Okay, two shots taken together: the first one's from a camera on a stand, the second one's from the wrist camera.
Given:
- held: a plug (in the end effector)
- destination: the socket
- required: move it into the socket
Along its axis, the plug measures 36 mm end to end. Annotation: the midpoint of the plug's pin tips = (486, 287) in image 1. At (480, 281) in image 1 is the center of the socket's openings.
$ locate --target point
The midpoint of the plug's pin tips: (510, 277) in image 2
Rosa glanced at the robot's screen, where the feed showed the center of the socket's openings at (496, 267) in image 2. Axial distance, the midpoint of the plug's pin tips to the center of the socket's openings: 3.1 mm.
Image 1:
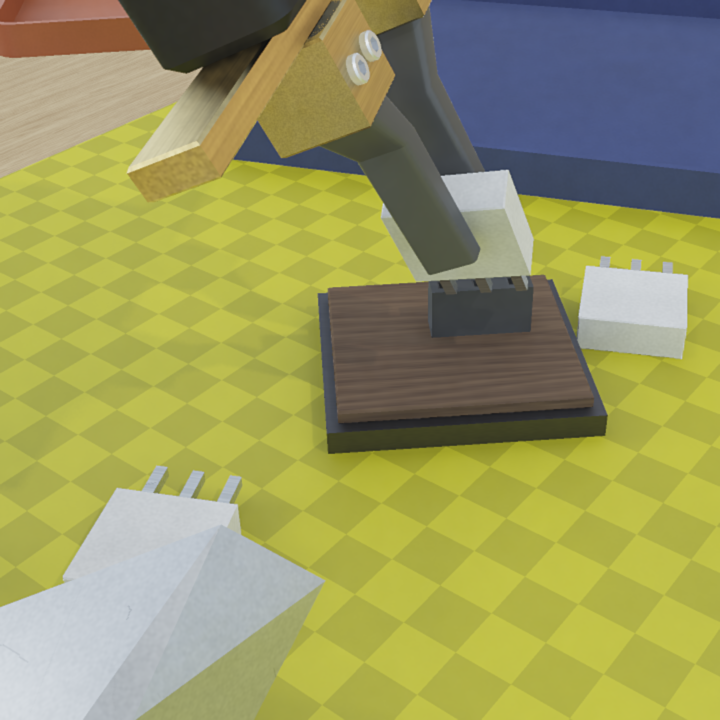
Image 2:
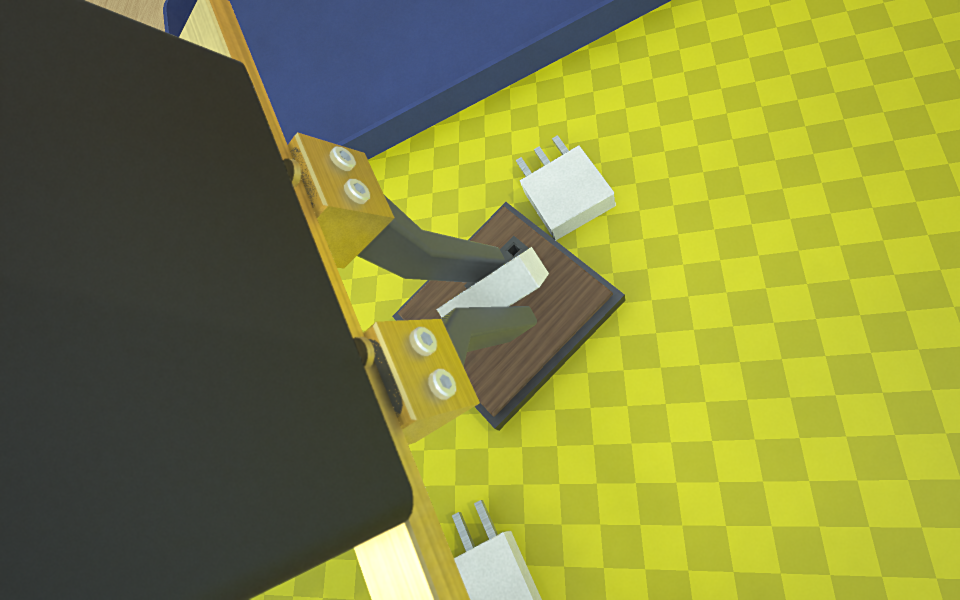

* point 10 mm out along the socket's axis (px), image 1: (481, 243)
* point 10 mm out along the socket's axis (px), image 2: (487, 253)
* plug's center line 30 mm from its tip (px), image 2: (491, 294)
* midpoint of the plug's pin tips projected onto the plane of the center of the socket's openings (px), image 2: (513, 281)
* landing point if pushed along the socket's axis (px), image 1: (486, 299)
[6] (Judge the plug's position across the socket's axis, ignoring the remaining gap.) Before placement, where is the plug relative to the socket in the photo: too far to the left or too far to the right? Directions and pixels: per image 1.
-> It's too far to the right.
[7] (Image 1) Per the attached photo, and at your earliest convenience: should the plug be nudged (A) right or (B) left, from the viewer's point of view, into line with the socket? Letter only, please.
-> B
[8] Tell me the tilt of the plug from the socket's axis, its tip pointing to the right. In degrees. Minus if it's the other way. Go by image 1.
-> 15
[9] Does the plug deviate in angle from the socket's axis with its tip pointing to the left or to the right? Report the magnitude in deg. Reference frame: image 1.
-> right, 15 degrees
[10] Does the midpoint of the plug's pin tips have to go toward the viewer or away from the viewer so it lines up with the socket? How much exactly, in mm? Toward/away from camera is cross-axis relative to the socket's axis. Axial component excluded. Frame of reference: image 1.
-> away, 7.8 mm
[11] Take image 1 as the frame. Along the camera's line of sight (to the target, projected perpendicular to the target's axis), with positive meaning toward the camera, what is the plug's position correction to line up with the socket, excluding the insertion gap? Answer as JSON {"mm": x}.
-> {"mm": -7.8}
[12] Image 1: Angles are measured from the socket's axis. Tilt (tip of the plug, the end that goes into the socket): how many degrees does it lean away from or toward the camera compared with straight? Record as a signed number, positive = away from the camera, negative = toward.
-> 28°
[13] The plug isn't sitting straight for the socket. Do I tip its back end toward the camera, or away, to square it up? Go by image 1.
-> Away
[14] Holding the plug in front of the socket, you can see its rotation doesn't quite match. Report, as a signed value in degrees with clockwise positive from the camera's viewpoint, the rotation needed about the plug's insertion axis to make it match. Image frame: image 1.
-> -17 degrees
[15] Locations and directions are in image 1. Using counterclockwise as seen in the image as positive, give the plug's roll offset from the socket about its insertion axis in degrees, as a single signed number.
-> -17
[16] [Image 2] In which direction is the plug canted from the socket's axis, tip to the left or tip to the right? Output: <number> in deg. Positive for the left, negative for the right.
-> 2
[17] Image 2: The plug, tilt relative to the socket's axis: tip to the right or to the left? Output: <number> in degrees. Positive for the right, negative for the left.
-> -2
